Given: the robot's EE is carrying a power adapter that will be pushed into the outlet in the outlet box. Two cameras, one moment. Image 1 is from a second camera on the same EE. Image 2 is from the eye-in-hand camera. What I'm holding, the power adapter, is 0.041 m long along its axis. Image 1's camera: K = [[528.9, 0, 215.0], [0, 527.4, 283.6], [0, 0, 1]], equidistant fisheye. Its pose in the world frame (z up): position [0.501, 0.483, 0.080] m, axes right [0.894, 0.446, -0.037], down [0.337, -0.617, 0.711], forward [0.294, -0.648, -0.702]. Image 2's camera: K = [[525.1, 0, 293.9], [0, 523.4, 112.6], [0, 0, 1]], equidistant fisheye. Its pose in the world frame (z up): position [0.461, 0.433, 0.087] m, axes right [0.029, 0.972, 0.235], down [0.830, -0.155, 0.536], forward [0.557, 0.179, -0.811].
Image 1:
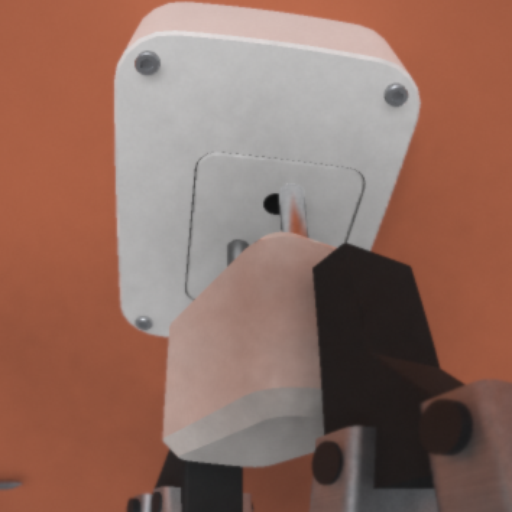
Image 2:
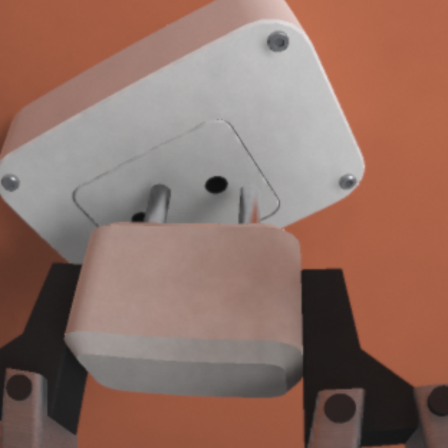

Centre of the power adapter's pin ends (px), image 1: (262, 218)
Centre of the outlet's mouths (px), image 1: (268, 242)
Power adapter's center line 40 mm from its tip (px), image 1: (268, 437)
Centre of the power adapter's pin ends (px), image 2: (205, 189)
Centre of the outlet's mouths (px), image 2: (178, 203)
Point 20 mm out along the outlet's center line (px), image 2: (186, 272)
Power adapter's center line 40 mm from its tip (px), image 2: (184, 372)
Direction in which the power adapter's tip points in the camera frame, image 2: [-0.01, -0.66, 0.75]
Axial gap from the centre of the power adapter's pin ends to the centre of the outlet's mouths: 2.7 mm
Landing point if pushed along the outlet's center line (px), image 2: (204, 181)
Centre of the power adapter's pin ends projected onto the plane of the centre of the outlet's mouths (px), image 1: (262, 209)

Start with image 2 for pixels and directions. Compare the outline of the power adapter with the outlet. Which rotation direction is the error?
Clockwise

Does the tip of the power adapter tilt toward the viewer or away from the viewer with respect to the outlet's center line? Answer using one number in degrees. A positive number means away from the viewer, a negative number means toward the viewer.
-8

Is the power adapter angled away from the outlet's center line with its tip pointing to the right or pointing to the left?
Right

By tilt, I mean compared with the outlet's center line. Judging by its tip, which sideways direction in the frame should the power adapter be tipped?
Left

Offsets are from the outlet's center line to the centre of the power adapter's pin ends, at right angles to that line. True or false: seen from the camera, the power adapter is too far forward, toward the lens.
True

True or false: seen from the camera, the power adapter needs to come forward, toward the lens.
False
